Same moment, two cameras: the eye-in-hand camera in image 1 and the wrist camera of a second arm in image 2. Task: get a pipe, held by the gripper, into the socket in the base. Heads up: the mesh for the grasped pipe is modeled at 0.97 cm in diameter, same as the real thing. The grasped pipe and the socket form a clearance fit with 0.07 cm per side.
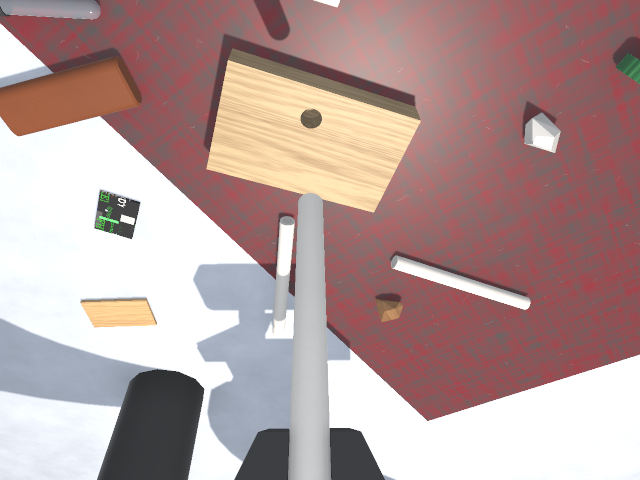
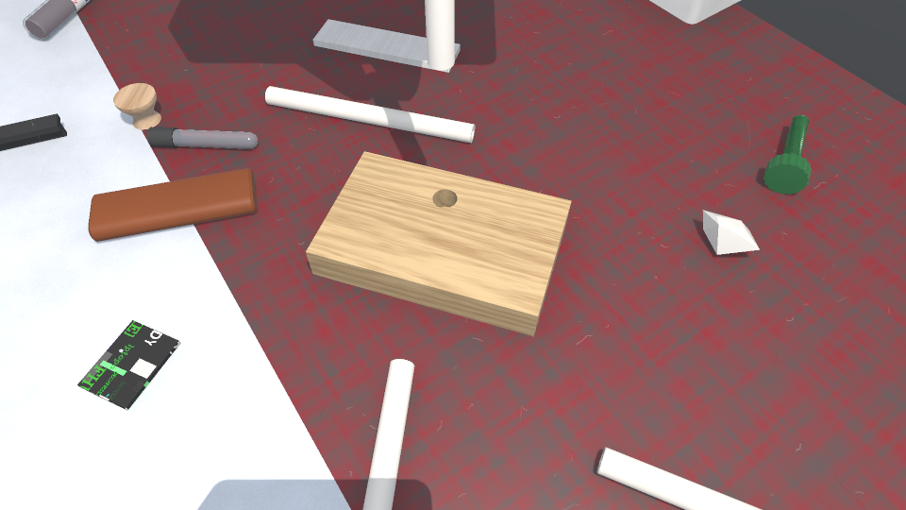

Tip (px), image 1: (310, 203)
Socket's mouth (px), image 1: (311, 118)
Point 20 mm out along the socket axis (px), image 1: (311, 137)
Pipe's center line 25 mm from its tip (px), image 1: (310, 245)
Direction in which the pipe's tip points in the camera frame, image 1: [-0.01, -0.65, 0.76]
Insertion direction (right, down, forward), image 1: [-0.01, -0.65, 0.76]
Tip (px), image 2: (441, 61)
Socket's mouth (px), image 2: (444, 198)
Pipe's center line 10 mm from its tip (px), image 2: (440, 37)
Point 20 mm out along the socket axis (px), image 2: (444, 167)
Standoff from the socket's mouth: 7.28 cm
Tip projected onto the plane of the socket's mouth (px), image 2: (444, 198)
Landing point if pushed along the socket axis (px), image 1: (310, 118)
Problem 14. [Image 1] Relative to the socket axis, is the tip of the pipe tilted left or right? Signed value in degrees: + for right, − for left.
0.1
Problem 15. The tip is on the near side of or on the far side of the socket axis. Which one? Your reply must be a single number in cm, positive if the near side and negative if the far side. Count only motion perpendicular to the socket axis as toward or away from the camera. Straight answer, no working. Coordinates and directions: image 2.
-0.03
